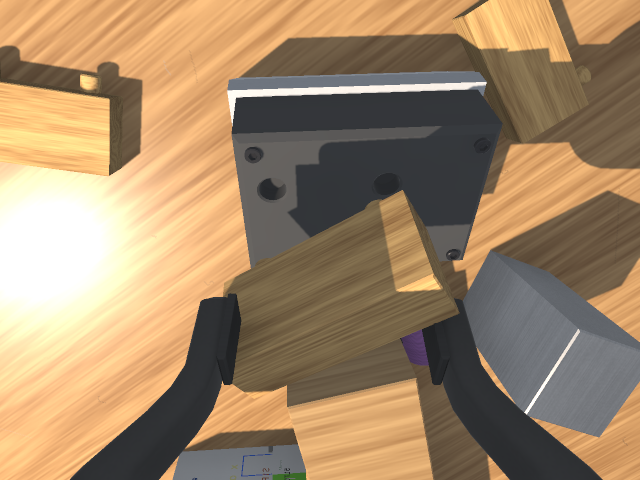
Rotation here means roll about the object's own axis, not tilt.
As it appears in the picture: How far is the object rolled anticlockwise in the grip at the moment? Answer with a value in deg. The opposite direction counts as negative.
+32
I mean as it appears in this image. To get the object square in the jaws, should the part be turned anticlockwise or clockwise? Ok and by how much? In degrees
32° clockwise
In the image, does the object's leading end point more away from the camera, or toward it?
Away
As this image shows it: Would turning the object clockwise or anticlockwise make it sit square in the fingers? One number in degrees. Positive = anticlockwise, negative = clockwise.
-32
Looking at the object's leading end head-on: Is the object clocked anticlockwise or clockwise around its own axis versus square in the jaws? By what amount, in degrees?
32° clockwise
